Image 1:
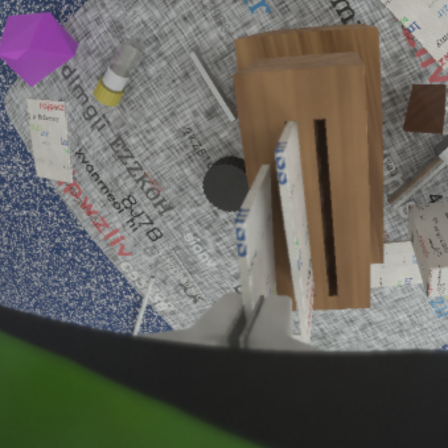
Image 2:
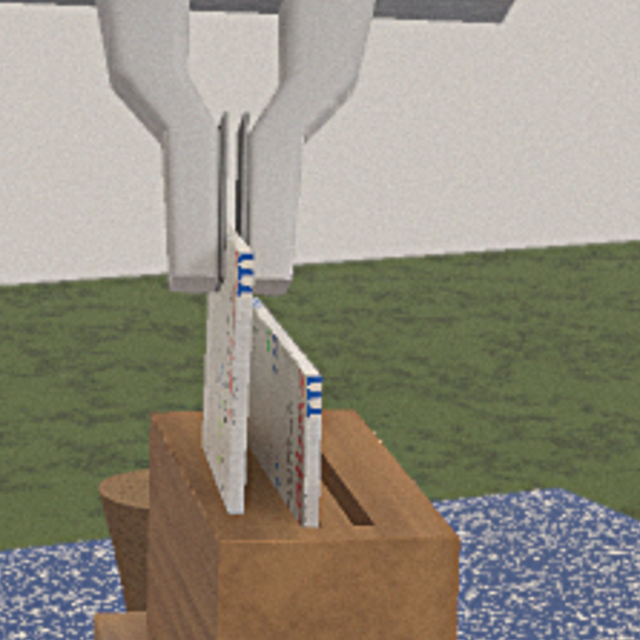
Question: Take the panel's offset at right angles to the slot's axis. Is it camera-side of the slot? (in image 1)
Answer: No.

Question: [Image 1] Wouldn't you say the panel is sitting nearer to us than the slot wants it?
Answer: No

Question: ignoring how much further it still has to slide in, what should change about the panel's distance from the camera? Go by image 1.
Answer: make it closer

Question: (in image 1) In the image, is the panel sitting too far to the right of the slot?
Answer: No

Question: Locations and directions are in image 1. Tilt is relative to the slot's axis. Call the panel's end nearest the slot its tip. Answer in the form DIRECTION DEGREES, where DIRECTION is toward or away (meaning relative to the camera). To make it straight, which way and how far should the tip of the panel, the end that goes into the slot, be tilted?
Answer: toward 5

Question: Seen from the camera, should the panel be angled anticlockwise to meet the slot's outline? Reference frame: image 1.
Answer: Yes

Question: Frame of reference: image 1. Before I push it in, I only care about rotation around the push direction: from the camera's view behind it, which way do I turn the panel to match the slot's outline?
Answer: Counterclockwise

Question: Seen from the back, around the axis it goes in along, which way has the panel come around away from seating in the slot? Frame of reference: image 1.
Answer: Clockwise
